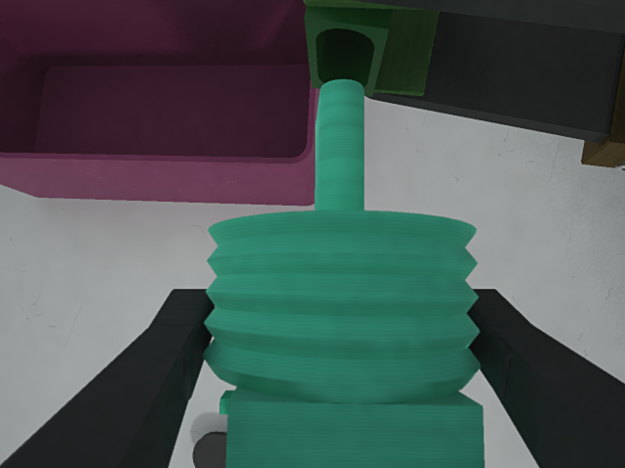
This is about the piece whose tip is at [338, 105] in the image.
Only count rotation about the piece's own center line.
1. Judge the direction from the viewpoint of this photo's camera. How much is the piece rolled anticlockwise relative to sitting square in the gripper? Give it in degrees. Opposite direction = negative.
0
